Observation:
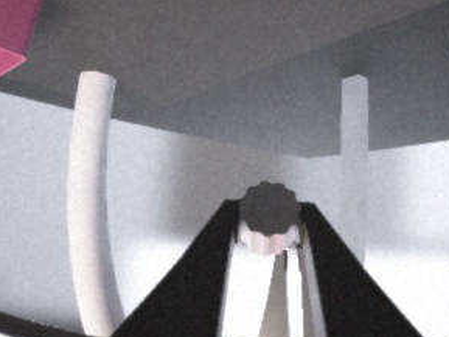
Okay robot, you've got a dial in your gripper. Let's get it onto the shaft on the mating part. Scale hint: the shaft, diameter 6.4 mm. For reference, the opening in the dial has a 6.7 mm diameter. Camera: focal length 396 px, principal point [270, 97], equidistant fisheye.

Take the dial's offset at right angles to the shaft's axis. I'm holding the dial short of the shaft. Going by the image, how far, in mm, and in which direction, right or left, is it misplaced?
1.5 mm, right

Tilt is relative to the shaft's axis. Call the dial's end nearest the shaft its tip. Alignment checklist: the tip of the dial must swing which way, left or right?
right

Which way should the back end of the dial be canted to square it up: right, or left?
It should be canted left.

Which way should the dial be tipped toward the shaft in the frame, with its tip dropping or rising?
rising

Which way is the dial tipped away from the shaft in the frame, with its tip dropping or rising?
dropping

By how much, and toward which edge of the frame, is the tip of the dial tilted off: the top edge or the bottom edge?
16° toward the bottom edge
